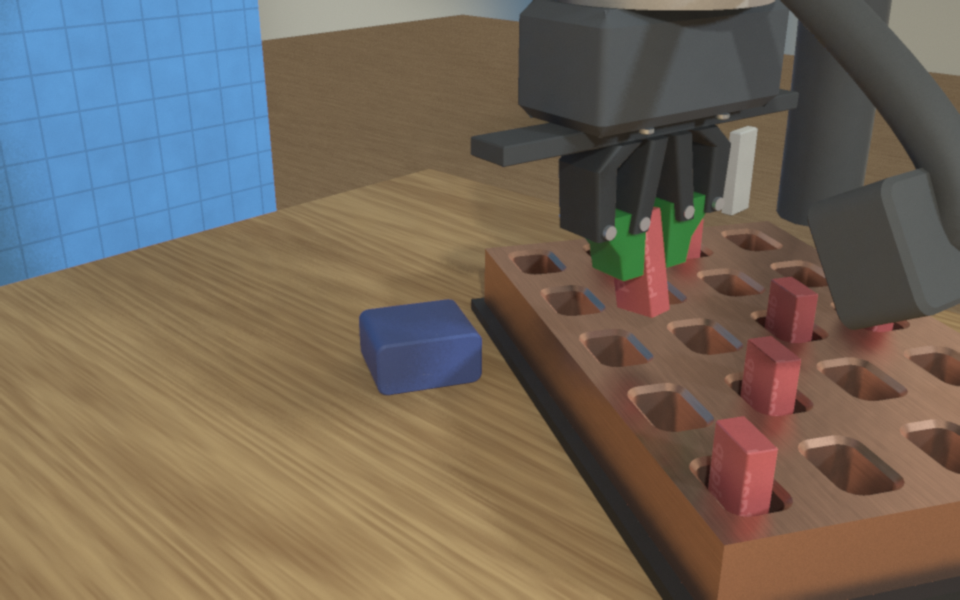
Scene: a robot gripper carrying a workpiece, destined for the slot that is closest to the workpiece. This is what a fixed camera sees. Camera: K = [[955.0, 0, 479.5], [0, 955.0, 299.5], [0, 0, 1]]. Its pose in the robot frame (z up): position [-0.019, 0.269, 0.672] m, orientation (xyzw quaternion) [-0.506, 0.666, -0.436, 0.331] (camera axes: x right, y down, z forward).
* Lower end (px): [643, 308]
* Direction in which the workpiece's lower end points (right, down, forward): [0.16, 0.92, 0.35]

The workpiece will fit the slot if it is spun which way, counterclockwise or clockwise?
clockwise

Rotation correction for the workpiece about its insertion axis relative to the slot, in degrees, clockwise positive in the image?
+20
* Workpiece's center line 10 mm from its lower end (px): [640, 282]

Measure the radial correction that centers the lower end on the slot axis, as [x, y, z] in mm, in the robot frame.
[1.3, 9.0, 0.0]

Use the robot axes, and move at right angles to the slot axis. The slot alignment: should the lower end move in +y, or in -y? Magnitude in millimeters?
9 mm +y
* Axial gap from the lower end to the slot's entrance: 15 mm

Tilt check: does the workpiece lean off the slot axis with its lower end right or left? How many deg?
9 degrees right

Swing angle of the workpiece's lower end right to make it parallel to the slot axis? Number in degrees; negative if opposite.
-9

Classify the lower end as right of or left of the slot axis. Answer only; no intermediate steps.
Right

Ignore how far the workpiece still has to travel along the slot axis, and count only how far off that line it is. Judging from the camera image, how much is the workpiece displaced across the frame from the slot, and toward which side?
9 mm toward the right

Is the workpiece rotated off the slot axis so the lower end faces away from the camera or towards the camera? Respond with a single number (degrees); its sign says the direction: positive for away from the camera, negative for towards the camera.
-1
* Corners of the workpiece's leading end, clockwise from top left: [616, 307], [634, 299], [670, 309], [652, 318]

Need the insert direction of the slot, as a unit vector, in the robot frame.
[0.00, 0.00, -1.00]
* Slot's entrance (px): [615, 347]

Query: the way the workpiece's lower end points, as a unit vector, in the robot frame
[-0.09, -0.14, -0.99]
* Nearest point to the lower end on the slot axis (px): [617, 310]

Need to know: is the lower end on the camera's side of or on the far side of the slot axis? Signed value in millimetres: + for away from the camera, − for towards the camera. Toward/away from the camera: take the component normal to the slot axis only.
+3
